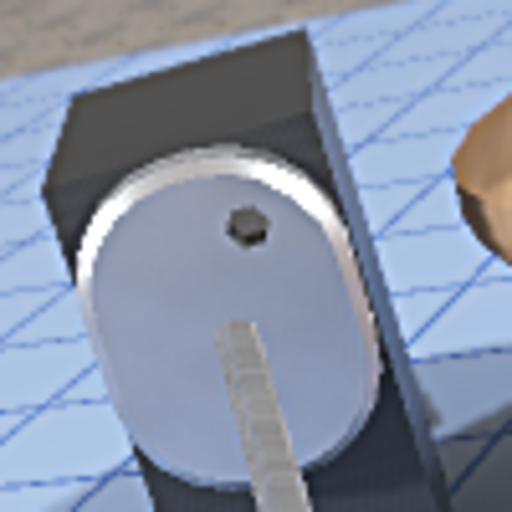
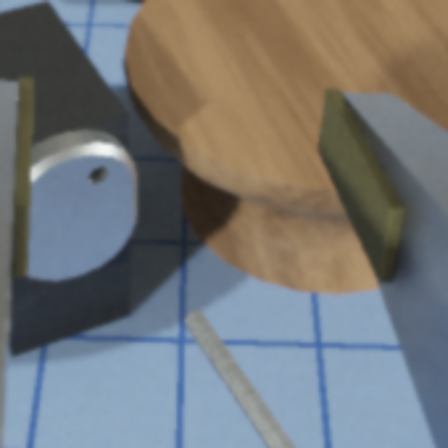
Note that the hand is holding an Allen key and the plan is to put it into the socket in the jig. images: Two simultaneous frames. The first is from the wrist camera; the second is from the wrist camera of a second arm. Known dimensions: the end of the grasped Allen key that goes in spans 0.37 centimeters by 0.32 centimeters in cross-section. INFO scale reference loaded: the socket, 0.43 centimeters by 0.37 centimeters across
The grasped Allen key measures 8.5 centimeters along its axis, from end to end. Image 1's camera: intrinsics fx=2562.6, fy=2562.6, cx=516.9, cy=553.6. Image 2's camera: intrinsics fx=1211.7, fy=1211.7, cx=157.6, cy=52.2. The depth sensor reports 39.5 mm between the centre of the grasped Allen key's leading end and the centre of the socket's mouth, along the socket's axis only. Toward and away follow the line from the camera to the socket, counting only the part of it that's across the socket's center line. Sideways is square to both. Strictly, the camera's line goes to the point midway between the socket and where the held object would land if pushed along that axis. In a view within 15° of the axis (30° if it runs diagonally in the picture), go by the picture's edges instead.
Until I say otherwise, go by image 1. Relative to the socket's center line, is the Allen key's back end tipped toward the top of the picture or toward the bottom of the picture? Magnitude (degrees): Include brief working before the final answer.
Tip at x=237, y=336
20 mm back along its center line: x=267, y=444
If it were straight, that would be at x=233, y=419
The difference has a component of 26.9 px toward the bottom of the picture
At about 13.04 px/mm, that's 26.9 / 13.04 = 2.1 mm
Its back end leans asin(2.1 / 20) = 6° that way, so its tip points toward the top of the picture
Answer: down, 6 deg
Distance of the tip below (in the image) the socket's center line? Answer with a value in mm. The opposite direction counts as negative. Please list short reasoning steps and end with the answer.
Tip at x=237, y=336, socket at x=248, y=227
Gap along the axis ≈ 39.5 mm
Pushed straight in, it lands at x=242, y=209
Its miss has a component of 17.5 px toward the top of the picture
Scale that way ≈ 10.42 px/mm
Offset = 17.5 / 10.42 = 1.7 mm
Answer: -1.7
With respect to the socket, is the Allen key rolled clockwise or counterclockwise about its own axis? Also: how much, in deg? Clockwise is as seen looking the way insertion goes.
Hard to tell from this view: somewhere between 30 deg clockwise and 2 deg counterclockwise. A closer look or another angle would help.
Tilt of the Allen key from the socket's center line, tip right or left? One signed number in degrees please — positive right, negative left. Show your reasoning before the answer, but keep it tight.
Tip at x=237, y=336
20 mm back along its center line: x=267, y=444
If it were straight, that would be at x=233, y=419
The difference has a component of 32.3 px right
At about 13.89 px/mm, that's 32.3 / 13.89 = 2.3 mm
Its back end leans asin(2.3 / 20) = 7° that way, so its tip points left
Answer: -7
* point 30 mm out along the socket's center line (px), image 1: x=245, y=321
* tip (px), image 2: x=192, y=316
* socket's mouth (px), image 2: x=98, y=175
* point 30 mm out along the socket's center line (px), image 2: x=167, y=284
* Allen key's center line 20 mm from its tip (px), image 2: x=259, y=416
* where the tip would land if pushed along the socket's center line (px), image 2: x=97, y=168
